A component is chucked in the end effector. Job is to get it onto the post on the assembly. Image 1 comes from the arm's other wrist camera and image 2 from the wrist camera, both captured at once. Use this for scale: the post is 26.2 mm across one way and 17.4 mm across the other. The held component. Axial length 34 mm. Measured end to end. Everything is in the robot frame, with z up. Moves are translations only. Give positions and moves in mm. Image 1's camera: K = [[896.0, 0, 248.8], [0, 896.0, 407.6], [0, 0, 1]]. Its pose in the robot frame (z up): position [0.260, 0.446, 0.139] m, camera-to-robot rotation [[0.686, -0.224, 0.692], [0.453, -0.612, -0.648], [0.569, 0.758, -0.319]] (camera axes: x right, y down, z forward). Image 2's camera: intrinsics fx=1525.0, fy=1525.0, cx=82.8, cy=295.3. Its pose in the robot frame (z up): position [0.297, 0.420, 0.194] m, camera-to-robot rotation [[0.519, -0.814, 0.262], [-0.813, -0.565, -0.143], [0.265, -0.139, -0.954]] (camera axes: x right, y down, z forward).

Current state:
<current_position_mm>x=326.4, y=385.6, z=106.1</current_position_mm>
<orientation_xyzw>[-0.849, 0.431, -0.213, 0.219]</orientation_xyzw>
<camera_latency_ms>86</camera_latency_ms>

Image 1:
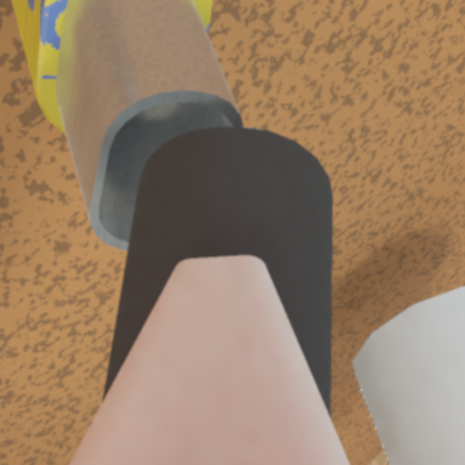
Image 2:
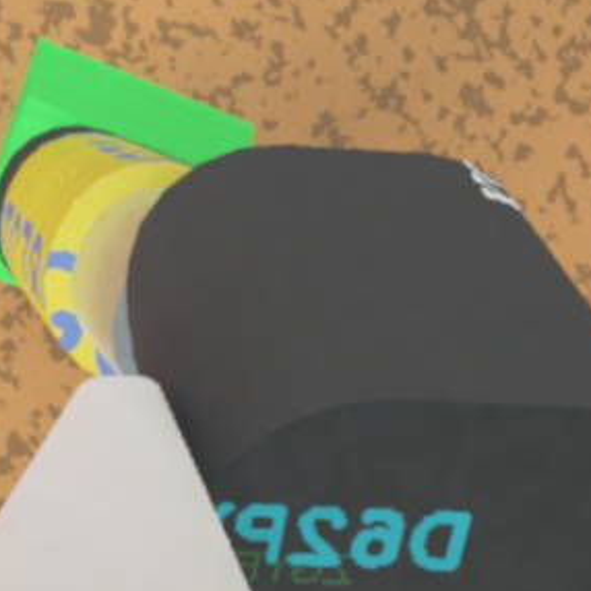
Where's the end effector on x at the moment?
326.4 mm
